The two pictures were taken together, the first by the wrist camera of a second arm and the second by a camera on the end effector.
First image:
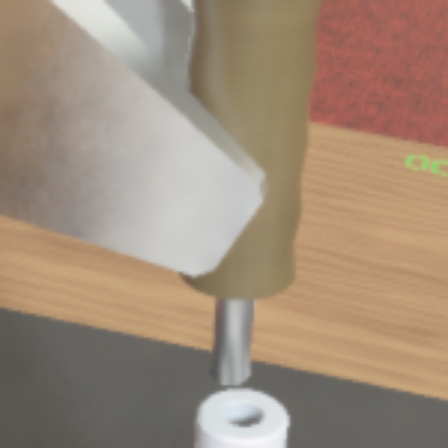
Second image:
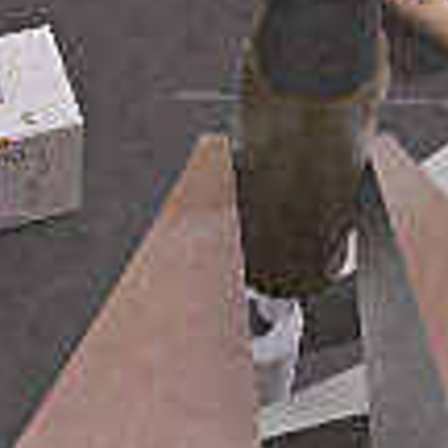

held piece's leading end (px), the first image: (229, 375)
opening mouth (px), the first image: (242, 413)
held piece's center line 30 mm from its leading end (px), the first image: (250, 79)
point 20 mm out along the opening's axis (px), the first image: (259, 238)
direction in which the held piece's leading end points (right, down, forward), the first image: [-0.01, 0.76, 0.65]
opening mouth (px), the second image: (252, 317)
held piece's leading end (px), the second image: (275, 303)
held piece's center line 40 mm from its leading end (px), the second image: (315, 57)
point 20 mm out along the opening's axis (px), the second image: (264, 212)
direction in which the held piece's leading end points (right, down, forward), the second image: [0.00, 0.47, 0.88]
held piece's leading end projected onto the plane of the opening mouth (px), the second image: (272, 330)
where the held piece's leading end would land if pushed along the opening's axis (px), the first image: (226, 421)
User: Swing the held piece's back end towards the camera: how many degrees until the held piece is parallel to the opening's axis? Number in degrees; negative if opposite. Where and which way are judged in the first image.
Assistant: 0
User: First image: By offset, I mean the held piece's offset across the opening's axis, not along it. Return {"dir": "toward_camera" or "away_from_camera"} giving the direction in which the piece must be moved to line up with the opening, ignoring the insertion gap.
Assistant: {"dir": "away_from_camera"}
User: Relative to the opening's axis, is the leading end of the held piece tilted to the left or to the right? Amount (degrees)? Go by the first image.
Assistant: right, 1 degree
